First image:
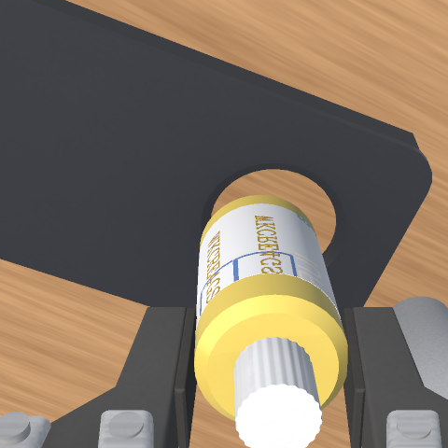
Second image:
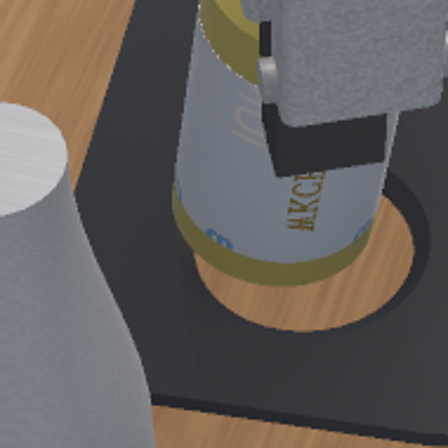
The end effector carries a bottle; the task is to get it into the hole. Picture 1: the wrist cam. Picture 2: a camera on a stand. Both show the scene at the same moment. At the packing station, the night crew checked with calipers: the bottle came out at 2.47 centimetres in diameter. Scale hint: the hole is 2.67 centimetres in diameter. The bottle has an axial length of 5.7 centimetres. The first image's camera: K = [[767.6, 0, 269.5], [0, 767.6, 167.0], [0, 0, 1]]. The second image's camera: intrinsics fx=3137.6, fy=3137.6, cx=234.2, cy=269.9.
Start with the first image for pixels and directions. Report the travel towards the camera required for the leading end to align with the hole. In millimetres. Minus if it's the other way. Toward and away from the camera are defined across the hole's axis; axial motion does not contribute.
+3.4
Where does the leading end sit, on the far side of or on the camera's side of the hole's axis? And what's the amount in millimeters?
Far side, 3.4 mm
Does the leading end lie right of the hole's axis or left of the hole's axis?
Left
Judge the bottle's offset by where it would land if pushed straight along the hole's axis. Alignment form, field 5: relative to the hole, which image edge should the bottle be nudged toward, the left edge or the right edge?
Right edge
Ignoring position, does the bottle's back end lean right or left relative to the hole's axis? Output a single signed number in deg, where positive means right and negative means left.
+4
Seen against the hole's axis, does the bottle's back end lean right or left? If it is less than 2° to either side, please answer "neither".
Right
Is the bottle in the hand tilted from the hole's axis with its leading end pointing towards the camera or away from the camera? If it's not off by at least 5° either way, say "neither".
Away
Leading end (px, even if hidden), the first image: [258, 245]
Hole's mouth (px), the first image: [273, 228]
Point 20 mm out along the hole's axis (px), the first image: [273, 283]
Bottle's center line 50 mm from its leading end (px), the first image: [275, 390]
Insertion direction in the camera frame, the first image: [0.00, -0.45, 0.89]
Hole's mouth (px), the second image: [303, 239]
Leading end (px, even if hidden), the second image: [271, 215]
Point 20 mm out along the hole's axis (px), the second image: [301, 127]
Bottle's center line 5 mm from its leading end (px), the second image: [276, 190]
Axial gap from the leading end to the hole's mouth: 1.6 mm
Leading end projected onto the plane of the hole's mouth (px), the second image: [271, 224]
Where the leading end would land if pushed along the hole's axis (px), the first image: [258, 241]
